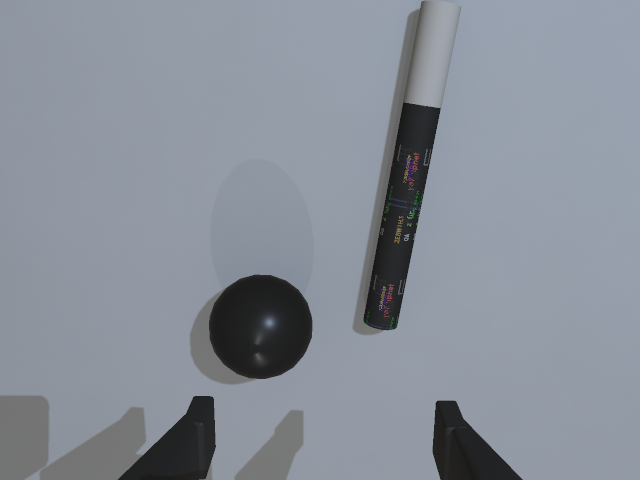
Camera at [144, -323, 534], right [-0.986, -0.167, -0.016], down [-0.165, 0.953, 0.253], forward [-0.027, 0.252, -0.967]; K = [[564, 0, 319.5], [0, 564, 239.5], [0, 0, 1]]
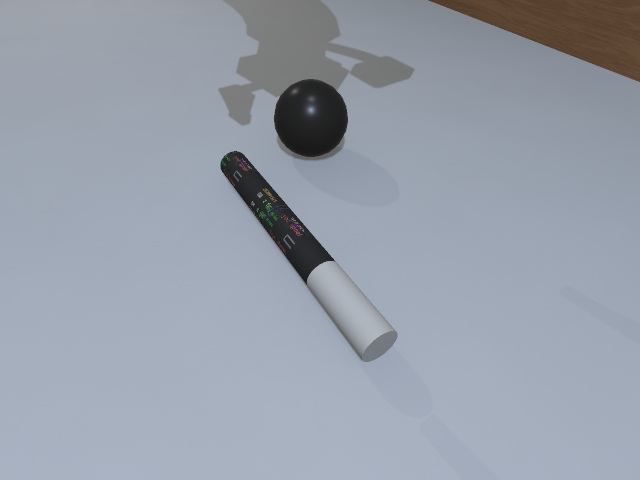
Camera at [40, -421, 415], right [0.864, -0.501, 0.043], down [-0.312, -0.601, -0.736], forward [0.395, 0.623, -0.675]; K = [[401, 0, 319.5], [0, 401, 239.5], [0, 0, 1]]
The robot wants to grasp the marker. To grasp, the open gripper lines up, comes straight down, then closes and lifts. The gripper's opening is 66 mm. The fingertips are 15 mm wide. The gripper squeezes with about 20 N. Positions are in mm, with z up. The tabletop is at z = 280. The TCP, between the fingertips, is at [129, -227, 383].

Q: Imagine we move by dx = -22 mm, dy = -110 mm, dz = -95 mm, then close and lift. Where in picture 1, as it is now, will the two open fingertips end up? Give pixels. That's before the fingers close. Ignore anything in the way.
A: [344, 72] and [502, 74]

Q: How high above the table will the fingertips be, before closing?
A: 8 mm

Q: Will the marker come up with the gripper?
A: Yes

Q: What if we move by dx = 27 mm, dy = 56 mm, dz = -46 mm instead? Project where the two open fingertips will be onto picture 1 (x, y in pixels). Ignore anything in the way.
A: [155, 467] and [318, 470]

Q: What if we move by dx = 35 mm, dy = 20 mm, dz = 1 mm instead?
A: [93, 463] and [306, 467]

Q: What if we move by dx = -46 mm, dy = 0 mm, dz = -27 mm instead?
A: [359, 399] and [549, 403]

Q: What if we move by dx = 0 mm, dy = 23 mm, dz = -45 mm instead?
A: [230, 408] and [400, 411]

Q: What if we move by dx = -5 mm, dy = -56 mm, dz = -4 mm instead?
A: [259, 246] and [492, 249]

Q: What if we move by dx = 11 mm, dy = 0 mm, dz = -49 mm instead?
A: [211, 346] and [383, 349]

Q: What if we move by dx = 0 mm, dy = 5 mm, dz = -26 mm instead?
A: [228, 391] and [417, 395]

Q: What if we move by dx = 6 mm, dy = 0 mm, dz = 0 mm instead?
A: [196, 419] and [415, 423]
